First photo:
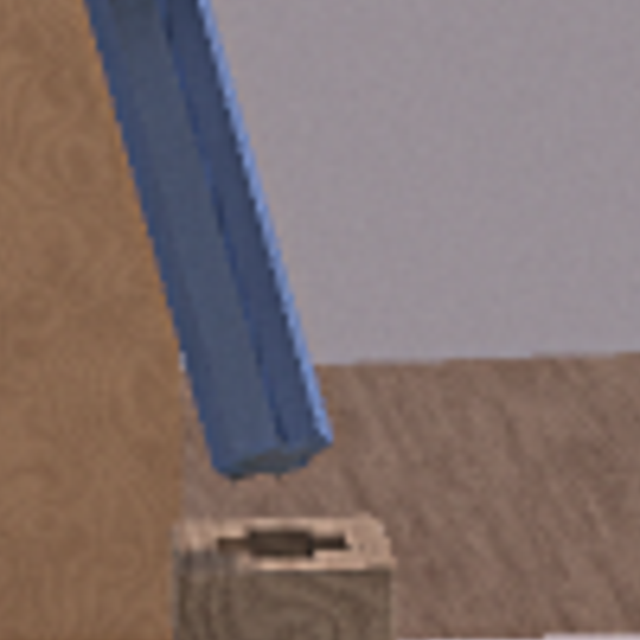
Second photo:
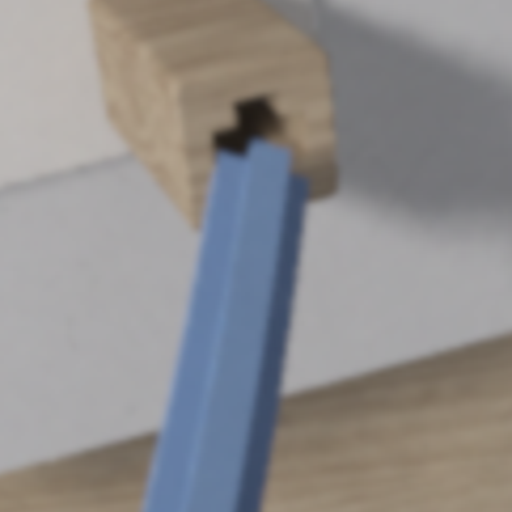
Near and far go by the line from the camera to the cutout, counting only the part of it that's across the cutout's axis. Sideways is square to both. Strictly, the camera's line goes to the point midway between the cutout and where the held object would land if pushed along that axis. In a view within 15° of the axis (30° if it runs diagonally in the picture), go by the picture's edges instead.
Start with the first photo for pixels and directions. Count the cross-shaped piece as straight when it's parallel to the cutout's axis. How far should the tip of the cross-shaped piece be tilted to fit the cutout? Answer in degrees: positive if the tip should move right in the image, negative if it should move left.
-15°

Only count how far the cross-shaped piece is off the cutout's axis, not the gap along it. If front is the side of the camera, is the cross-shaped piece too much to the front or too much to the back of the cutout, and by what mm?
Too much to the back, 3 mm.

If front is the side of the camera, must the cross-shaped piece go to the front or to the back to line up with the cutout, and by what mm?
To the front, 3 mm.

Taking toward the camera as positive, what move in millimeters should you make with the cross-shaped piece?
3 mm

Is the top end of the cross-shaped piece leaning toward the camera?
No
